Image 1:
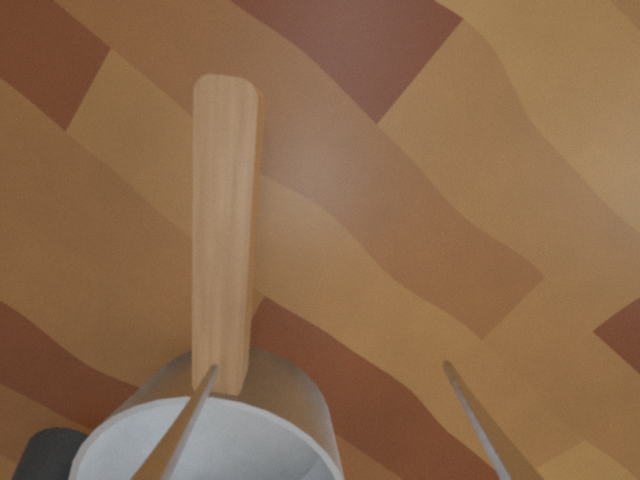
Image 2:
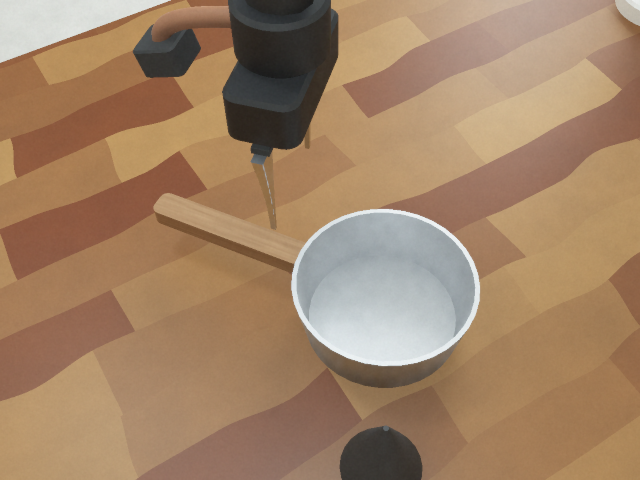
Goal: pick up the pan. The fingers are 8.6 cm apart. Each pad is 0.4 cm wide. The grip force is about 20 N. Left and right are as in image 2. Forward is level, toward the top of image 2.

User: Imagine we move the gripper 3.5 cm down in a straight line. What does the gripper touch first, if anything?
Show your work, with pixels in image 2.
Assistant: Path of the gripper's tip: (291, 186) to (293, 214)
Height above the table: 6.1 cm to 2.6 cm
After 1.5 cm, a finger hits the pan at (277, 239).
Answer: The pan
